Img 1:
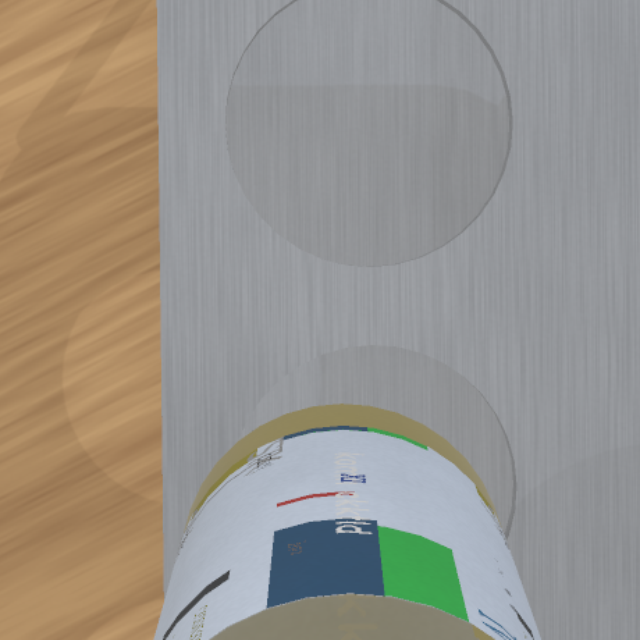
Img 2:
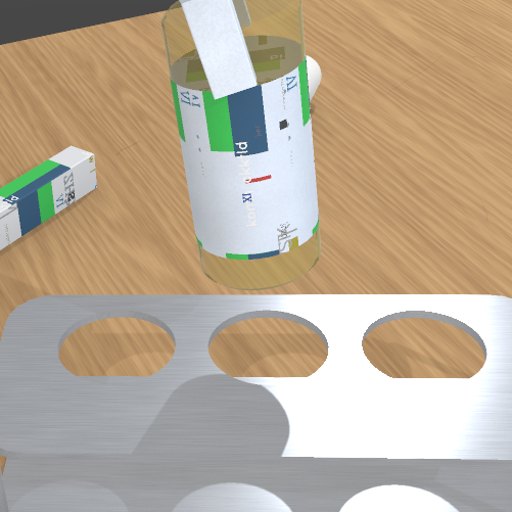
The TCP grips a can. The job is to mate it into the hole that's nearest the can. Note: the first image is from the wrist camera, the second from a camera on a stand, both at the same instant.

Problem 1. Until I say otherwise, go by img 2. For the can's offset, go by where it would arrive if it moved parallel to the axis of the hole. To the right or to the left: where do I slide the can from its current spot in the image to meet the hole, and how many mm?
To the right, 4 mm
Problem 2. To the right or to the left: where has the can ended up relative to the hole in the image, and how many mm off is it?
To the left, 4 mm
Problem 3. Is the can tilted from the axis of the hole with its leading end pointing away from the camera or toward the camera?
toward
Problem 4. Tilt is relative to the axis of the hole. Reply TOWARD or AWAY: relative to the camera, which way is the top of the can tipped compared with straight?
AWAY
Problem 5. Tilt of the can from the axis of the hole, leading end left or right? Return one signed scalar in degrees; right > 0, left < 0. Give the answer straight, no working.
8
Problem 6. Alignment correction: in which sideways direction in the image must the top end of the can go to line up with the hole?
Right
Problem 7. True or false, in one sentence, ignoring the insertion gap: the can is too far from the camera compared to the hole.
True, it is too far from the camera.
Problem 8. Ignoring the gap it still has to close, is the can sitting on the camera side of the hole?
No
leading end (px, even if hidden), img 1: (342, 556)
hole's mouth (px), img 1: (373, 489)
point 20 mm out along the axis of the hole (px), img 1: (382, 510)
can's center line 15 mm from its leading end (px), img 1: (343, 594)
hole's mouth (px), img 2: (268, 346)
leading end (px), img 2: (260, 259)
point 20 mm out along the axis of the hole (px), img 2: (269, 304)
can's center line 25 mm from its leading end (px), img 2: (253, 200)
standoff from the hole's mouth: 36 mm
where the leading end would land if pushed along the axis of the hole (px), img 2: (258, 335)
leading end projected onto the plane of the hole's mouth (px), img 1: (331, 512)
